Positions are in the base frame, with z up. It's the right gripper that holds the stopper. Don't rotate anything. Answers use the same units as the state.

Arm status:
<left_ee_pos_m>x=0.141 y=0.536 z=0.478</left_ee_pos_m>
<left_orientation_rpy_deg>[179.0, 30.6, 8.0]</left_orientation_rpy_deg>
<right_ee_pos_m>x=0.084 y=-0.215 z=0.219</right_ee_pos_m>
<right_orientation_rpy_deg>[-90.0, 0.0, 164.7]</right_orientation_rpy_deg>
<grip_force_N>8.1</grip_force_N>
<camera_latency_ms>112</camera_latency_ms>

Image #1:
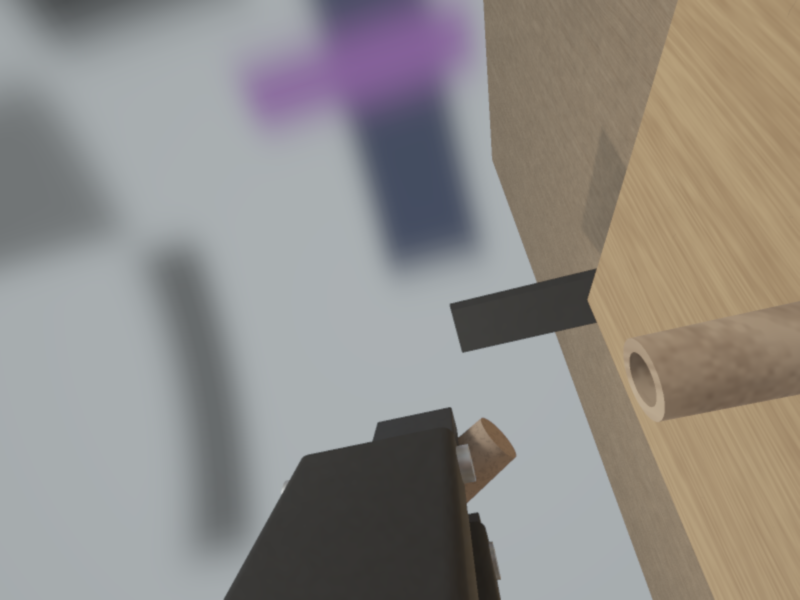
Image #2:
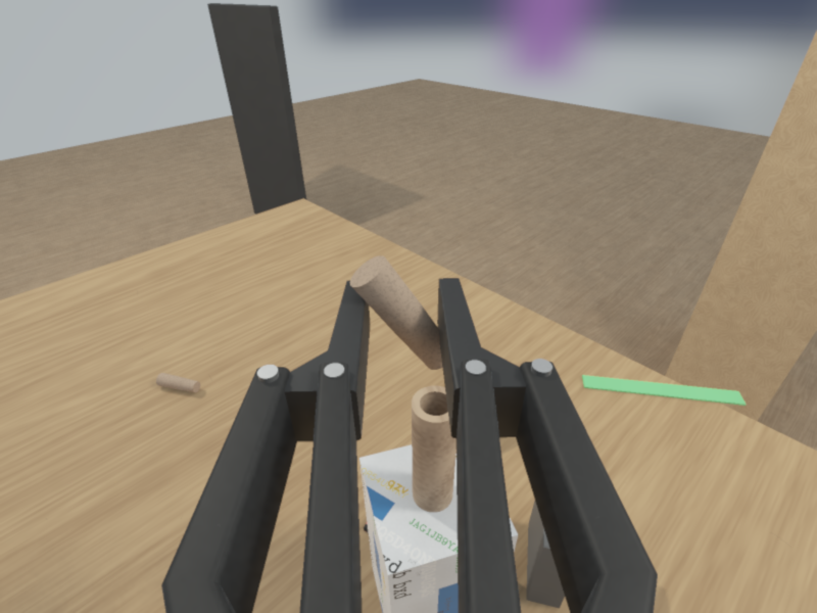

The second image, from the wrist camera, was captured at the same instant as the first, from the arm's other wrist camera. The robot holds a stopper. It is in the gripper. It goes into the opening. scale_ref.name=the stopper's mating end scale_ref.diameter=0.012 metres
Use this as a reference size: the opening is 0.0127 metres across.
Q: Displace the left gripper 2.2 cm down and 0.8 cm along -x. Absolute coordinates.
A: x=0.133 y=0.536 z=0.456
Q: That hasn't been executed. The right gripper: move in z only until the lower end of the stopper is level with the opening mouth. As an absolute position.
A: x=0.084 y=-0.215 z=0.184
